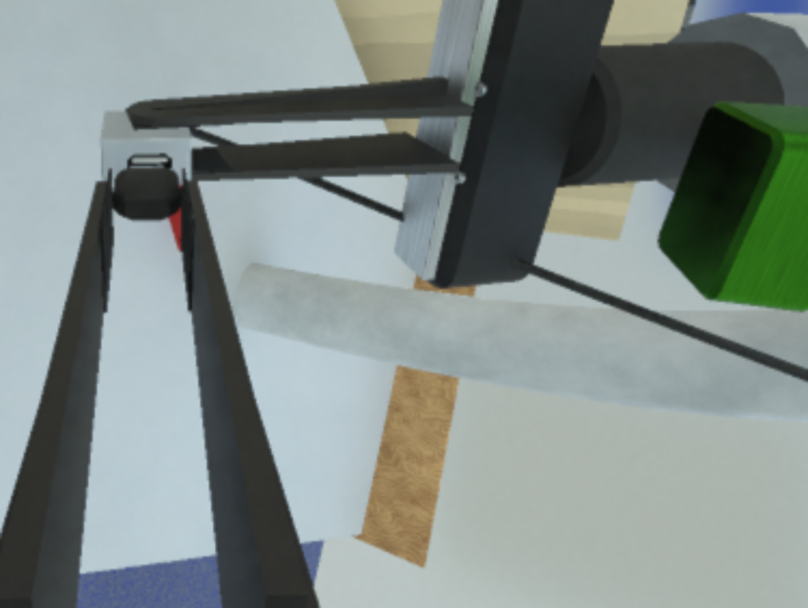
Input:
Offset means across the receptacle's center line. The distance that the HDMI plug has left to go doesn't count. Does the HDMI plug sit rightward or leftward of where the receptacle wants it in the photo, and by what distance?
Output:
Leftward, 1.1 mm

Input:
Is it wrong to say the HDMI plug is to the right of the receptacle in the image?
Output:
Yes
